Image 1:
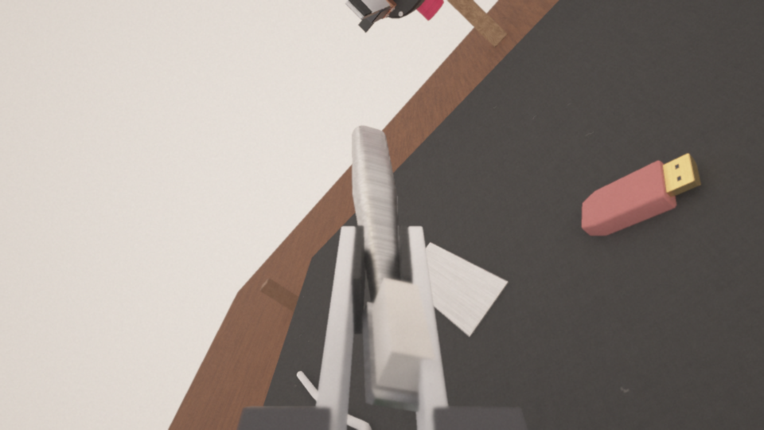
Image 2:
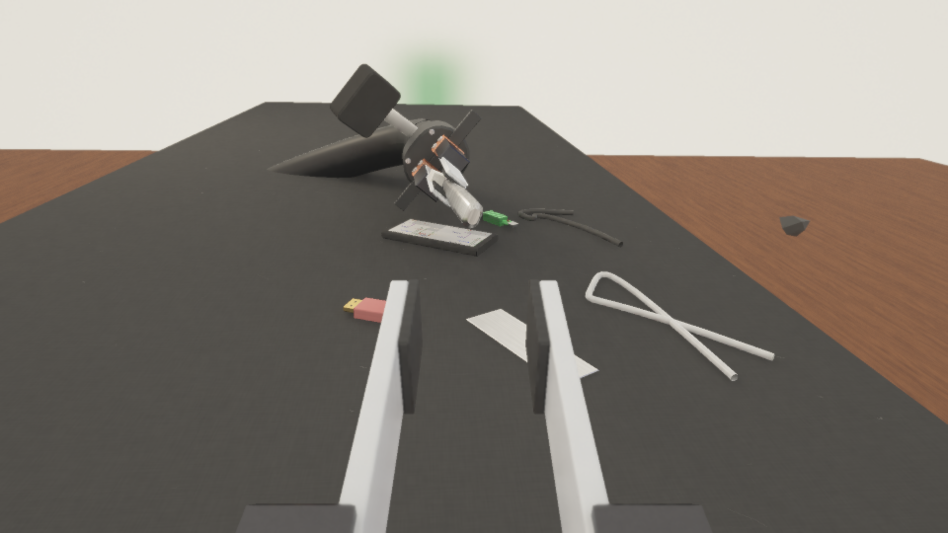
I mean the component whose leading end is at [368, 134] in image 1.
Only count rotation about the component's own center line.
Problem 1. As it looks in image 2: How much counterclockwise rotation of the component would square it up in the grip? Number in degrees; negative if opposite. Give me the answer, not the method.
-17.5
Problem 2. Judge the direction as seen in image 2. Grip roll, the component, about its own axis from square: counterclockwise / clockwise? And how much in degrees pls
counterclockwise, 17.5°
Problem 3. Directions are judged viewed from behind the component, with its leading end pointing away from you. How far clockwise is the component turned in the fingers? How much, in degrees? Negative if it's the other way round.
+17.5
